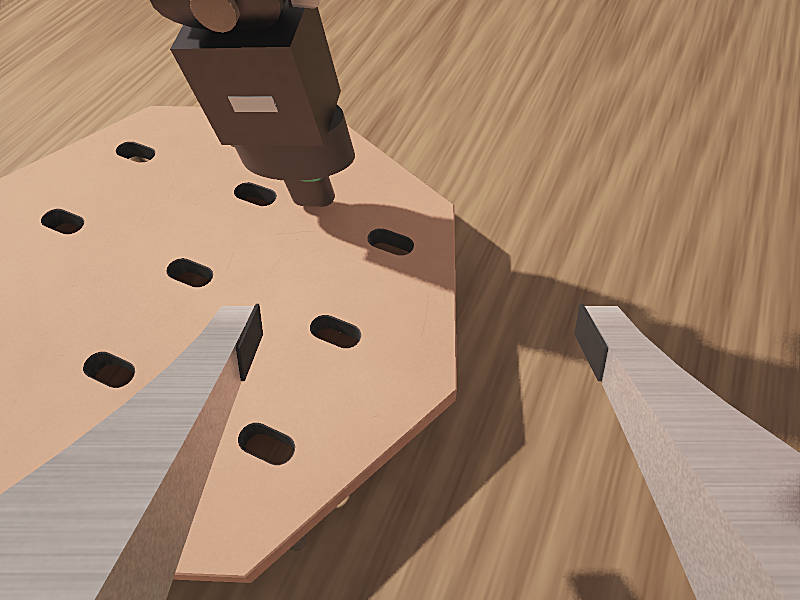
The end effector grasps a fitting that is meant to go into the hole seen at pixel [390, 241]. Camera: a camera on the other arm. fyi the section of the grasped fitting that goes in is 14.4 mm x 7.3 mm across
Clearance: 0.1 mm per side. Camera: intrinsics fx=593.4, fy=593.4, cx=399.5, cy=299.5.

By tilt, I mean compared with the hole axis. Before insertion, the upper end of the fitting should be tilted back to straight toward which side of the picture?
Right

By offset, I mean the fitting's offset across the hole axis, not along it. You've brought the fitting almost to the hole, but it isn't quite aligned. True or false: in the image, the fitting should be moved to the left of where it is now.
False

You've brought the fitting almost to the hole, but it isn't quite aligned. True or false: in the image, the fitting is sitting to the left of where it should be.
True

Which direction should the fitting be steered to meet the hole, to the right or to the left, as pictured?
It should be steered to the right.

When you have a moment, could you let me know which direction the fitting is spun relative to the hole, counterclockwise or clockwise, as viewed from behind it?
Counterclockwise

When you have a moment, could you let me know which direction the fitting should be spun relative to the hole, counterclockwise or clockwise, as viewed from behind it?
Clockwise

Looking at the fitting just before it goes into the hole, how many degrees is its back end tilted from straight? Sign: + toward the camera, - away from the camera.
+3°

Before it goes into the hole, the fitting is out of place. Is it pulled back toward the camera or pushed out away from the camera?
Pushed out

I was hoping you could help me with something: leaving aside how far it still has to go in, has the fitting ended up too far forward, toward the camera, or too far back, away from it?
back
